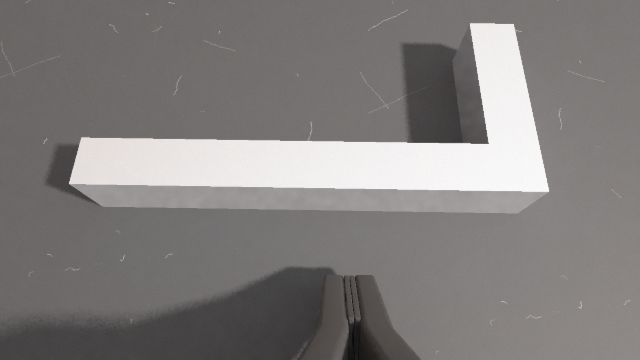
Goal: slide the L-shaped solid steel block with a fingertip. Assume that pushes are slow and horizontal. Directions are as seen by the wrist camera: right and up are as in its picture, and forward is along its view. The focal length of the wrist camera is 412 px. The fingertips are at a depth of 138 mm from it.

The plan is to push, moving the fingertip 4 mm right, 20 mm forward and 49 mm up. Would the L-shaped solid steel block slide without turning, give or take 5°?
Yes.

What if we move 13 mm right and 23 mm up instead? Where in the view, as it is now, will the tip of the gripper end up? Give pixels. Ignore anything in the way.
(386, 225)

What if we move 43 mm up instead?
(348, 166)

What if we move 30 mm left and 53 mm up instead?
(257, 136)

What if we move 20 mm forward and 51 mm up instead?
(344, 148)
